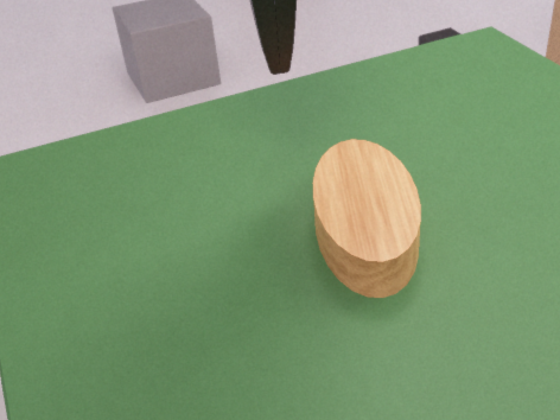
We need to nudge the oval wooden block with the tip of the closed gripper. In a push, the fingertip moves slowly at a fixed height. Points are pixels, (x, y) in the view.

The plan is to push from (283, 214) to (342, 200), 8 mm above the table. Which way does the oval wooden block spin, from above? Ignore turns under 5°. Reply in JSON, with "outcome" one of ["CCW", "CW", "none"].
{"outcome": "CW"}
